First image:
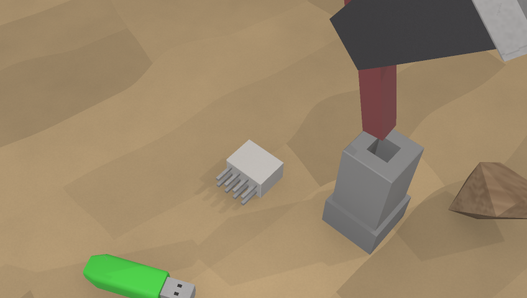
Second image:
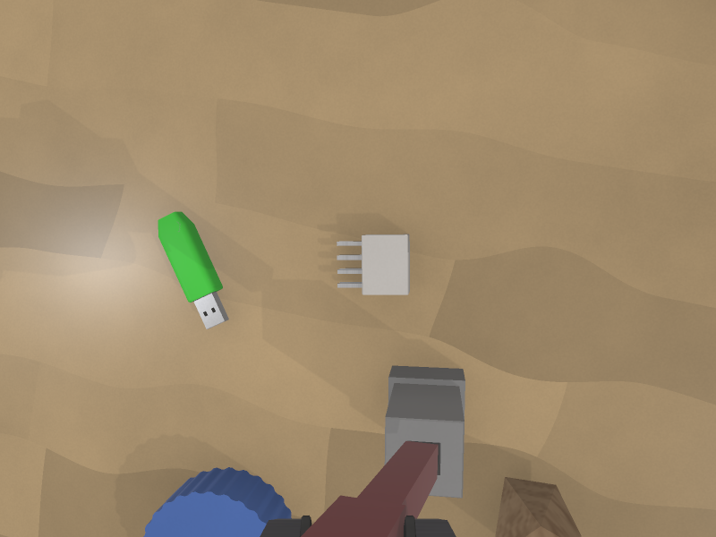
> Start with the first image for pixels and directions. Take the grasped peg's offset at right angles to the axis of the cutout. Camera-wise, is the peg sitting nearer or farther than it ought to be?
farther
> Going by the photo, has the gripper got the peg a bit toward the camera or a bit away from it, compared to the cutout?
A bit away from the camera, 1.0 mm.
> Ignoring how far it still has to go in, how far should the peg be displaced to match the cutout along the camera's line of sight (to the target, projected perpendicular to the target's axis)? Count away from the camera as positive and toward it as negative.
-1.0 mm
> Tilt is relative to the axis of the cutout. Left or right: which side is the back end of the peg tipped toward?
Left
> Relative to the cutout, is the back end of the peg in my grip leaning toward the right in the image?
No
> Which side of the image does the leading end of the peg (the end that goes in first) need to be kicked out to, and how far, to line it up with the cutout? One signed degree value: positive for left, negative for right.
11°
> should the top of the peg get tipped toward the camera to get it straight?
no
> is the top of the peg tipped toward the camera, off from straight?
yes
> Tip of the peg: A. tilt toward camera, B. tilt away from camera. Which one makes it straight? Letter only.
A
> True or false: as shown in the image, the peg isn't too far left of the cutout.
False
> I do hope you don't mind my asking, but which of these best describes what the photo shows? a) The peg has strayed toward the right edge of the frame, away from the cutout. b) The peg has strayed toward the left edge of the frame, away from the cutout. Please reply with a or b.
b
